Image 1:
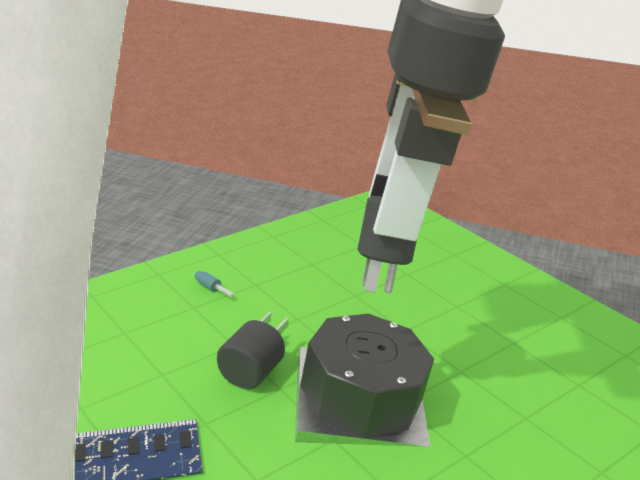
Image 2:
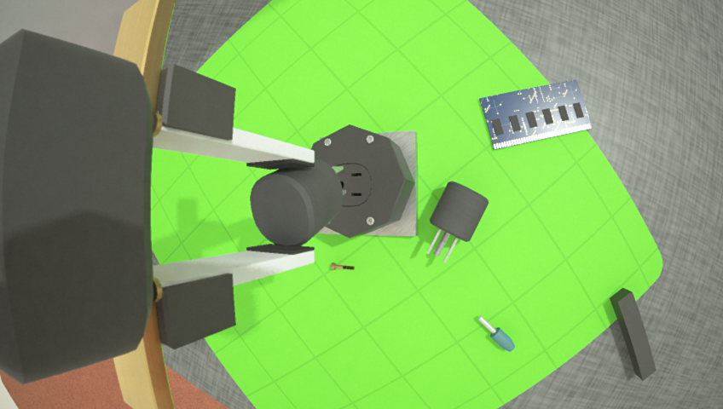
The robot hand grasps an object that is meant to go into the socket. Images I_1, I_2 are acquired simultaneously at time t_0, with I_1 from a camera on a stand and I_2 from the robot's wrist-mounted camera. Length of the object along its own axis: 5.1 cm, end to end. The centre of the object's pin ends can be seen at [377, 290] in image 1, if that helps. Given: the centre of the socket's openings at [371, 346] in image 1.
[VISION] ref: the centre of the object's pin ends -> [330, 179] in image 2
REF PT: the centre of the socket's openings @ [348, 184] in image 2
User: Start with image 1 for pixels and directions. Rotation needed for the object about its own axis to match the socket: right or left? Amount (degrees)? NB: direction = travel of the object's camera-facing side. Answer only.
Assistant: 0 deg

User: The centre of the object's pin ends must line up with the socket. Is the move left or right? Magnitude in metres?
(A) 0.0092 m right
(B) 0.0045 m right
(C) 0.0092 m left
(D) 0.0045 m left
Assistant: B

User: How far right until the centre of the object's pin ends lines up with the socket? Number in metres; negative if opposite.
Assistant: 0.0045

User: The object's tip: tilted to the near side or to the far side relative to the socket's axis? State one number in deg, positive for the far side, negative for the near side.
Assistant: -20

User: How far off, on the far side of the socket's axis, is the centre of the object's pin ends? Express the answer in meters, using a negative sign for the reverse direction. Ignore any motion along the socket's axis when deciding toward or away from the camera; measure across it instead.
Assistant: -0.0010
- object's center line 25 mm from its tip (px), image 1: [386, 246]
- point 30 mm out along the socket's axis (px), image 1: [382, 304]
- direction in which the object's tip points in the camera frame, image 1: [-0.19, 0.97, 0.16]
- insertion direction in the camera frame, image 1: [-0.16, 0.86, 0.49]
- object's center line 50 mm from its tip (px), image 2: [279, 213]
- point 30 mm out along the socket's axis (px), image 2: [329, 181]
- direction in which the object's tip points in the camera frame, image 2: [0.35, -0.33, 0.88]
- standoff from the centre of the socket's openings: 0.0390 m
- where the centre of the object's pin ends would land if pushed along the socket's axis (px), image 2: [355, 184]
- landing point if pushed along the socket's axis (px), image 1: [364, 345]

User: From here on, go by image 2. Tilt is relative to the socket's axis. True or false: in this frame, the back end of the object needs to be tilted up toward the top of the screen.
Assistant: True
